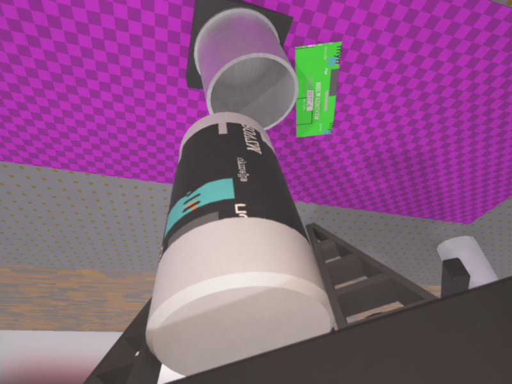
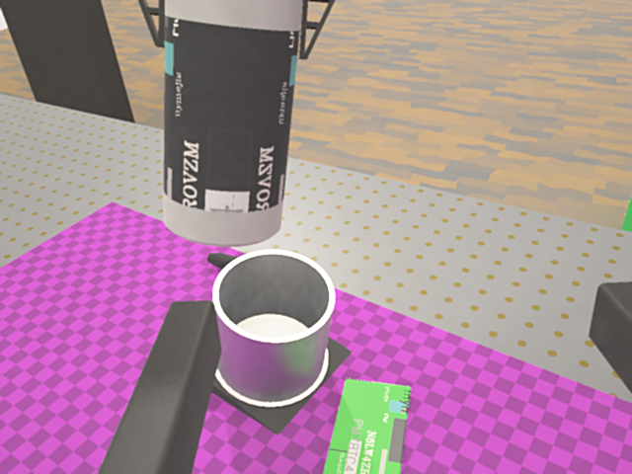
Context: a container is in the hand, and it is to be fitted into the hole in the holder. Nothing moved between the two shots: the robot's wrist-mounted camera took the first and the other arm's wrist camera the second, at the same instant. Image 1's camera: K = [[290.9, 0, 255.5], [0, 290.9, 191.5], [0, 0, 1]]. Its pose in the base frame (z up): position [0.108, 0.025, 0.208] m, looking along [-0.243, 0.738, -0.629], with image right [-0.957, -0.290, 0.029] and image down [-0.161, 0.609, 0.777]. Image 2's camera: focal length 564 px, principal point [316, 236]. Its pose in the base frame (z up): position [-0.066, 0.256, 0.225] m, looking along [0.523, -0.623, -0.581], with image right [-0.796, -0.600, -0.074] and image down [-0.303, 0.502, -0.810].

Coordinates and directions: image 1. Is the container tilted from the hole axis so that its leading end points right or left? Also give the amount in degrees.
2° right
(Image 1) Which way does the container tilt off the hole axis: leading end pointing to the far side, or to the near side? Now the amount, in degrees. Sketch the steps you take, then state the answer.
If it were straight, the container would be seen about 47° from end-on
It's seen about 28° from end-on
Its rear end leans 47 - 28 = 19° to the near side, so its leading end points to the far side
Answer: 19° to the far side
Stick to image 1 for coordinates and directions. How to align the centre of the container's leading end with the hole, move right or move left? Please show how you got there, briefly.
Leading end at [226, 155], hole at [253, 98]
Gap along the axis ≈ 36.8 mm
Pushed straight in, it lands at [216, 110]
Its miss has a component of 38.9 px left
Scale that way ≈ 1.68 px/mm
Offset = 38.9 / 1.68 = 23.2 mm
Answer: right
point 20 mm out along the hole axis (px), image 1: [261, 120]
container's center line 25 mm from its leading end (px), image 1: [229, 180]
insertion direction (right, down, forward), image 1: [-0.22, -0.79, 0.57]
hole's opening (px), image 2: [274, 292]
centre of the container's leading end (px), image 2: [223, 224]
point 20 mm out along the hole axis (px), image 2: [276, 261]
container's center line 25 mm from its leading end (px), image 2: [226, 166]
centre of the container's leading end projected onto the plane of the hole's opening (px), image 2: [224, 284]
